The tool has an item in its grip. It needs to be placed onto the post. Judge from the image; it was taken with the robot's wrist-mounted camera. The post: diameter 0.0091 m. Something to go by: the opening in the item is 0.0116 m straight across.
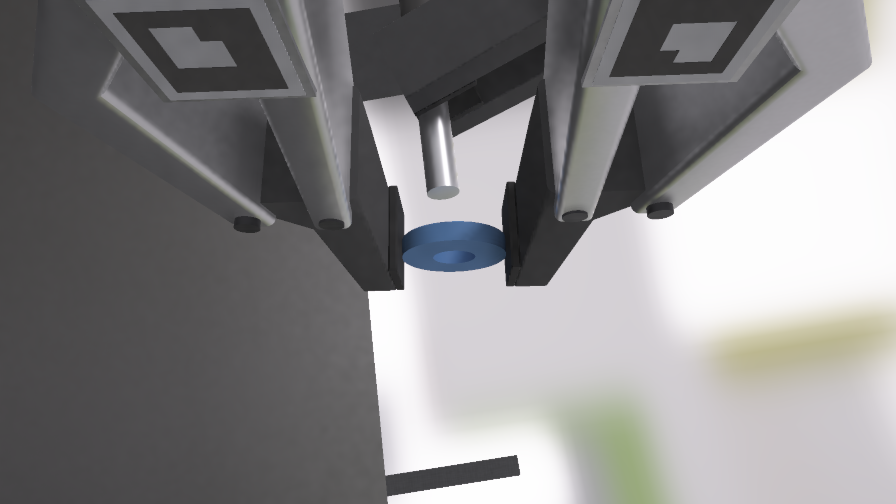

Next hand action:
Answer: Tilt the item's tail end 5° right, pivoting on its leading end. Move the item 1 mm left and 4 mm towards the camera. Then guide it straight on.
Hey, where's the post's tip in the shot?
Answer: [443, 192]
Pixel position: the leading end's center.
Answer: [453, 239]
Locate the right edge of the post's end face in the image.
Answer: [459, 190]
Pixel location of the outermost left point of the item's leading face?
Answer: [402, 241]
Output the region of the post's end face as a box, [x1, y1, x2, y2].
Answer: [427, 185, 459, 199]
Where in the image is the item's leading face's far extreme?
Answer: [455, 255]
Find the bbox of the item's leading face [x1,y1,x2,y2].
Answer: [402, 220, 505, 255]
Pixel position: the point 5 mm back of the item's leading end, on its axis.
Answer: [454, 256]
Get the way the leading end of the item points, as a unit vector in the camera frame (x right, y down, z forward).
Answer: [-0.03, -0.95, 0.31]
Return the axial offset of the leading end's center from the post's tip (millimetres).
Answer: 13 mm
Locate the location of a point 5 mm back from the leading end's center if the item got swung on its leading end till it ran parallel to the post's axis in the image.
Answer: [455, 256]
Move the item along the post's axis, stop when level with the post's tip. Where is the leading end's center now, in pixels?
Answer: [448, 198]
